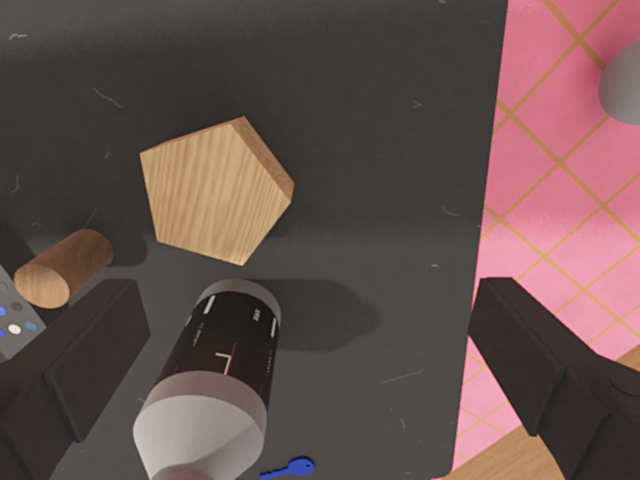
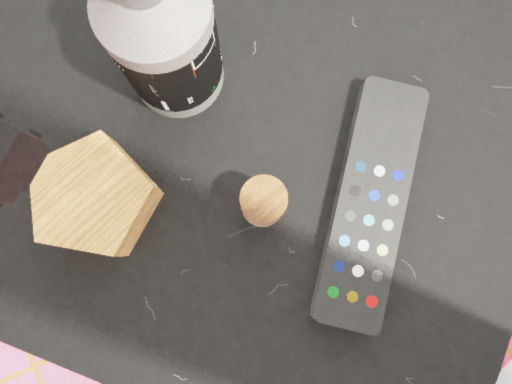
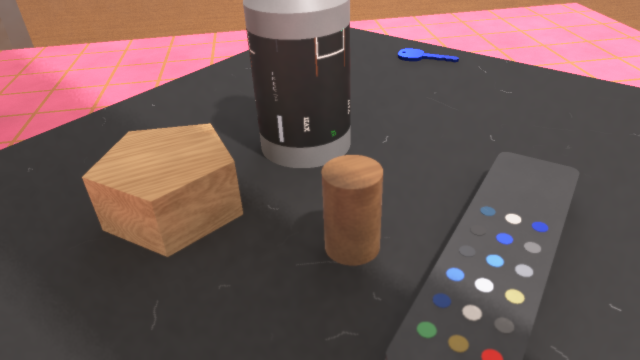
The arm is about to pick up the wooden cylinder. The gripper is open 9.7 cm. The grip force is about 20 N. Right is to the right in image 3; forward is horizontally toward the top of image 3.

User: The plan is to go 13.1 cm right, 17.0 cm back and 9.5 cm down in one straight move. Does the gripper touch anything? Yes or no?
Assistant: No
